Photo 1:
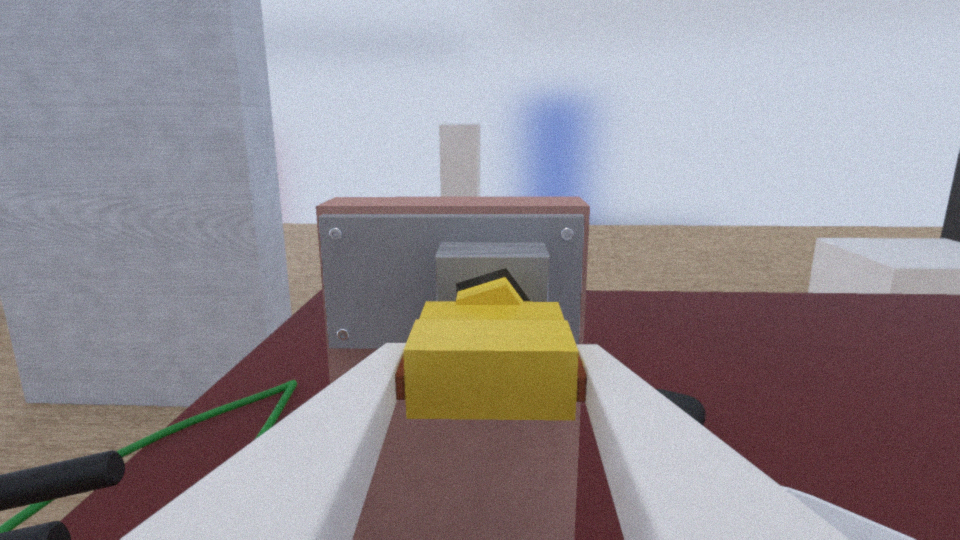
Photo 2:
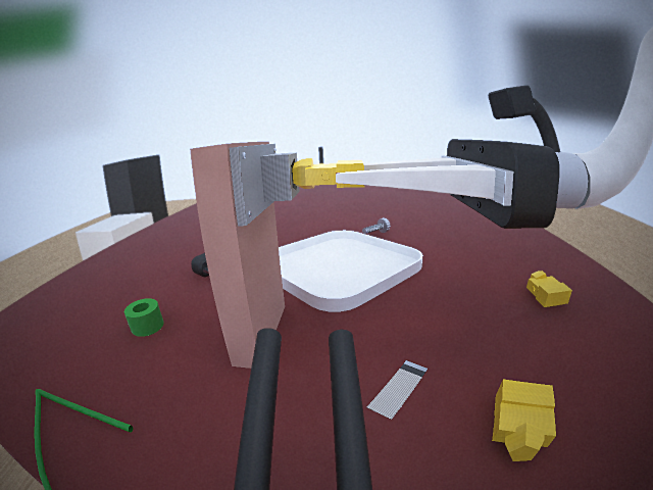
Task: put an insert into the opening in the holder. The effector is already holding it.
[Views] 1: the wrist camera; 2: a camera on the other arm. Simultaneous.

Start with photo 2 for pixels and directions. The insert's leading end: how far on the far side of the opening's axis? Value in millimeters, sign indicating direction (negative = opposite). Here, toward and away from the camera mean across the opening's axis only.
0.0
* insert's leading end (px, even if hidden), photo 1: (492, 308)
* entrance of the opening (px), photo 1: (492, 308)
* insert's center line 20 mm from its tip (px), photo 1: (491, 333)
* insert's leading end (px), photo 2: (294, 174)
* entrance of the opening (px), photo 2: (294, 174)
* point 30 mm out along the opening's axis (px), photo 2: (335, 173)
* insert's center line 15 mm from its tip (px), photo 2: (315, 173)
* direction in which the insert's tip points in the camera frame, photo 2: [-0.99, 0.02, 0.13]
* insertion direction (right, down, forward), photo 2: [-0.99, 0.02, 0.13]
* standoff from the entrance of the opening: 0.2 mm
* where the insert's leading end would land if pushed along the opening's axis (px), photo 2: (294, 174)
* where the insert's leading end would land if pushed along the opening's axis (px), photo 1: (492, 308)
